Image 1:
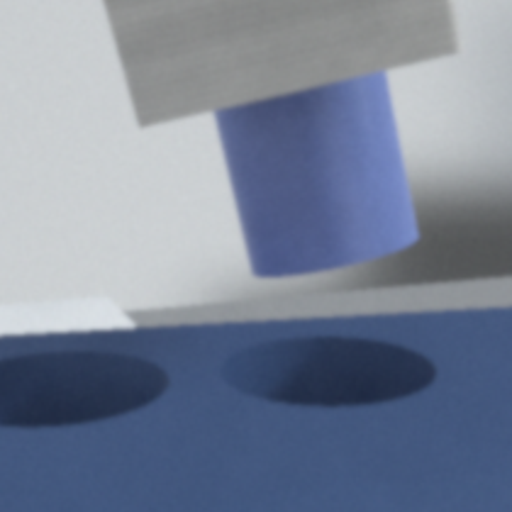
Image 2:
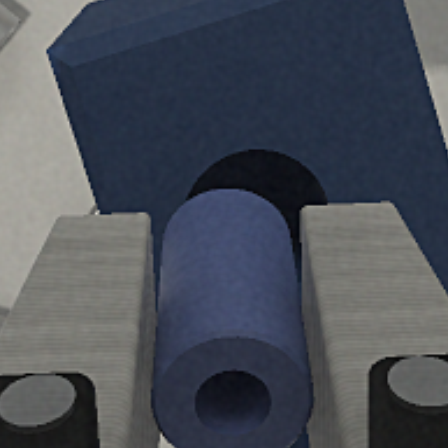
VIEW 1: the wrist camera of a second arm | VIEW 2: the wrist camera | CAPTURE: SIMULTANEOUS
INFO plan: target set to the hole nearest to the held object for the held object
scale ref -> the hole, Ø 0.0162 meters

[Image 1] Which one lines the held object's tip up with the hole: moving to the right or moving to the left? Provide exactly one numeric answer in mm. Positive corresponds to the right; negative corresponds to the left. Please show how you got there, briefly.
Leading end at x=334, y=254, hole at x=327, y=368
Gap along the axis ≈ 7.9 mm
Pushed straight in, it lands at x=333, y=353
Its miss has a component of 5.3 px to the right
Scale that way ≈ 13.04 px/mm
Offset = 5.3 / 13.04 = 0.4 mm
Answer: -0.4

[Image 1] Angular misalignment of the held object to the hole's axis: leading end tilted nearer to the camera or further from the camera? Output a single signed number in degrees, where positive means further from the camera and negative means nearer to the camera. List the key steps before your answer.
If it were straight, the held object would be seen about 77° from end-on
It's seen about 81° from end-on
Its back end leans 81 - 77 = 4° further from the camera, so its leading end points nearer to the camera
Answer: -4

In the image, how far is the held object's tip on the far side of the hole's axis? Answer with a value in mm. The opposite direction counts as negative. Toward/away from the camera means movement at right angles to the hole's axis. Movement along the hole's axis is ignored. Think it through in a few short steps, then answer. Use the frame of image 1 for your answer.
Image 1: leading end at x=334, y=254, hole at x=327, y=368
Image 2: leading end at x=227, y=246, hole at x=256, y=223
Let g be the gap along the axis, d the offset away from image 1's camera, and s the offset to the right in image 1
s ≈ 0.4 mm
In image 1 it looks 8.7 mm out along the axis: 0.95 g + 0.32 d = 8.7
In image 2 it looks -3.5 mm across the axis (right is positive): -0.98 d + 0.21 s = -3.5
Solving: g = 7.9 mm, d = 3.7 mm
Answer: 3.7

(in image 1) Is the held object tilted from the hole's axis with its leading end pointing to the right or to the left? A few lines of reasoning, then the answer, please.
Leading end at x=334, y=254
10 mm back along its center line: x=305, y=122
If it were straight, that would be at x=335, y=119
The difference has a component of 29.9 px to the left
At about 13.67 px/mm, that's 29.9 / 13.67 = 2.2 mm
Its back end leans asin(2.2 / 10) = 13° that way, so its leading end points to the right
Answer: Right
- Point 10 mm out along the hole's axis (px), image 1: x=328, y=237
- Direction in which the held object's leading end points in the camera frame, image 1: [0.22, 0.94, 0.26]
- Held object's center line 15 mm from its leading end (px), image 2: x=230, y=339
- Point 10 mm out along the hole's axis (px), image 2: x=265, y=253
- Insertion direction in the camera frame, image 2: [-0.08, -0.07, 0.99]
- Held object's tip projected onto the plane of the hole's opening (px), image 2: x=222, y=223

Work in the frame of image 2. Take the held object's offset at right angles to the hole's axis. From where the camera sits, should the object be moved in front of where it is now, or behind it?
behind

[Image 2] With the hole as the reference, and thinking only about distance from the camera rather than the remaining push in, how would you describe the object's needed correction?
Further from the camera
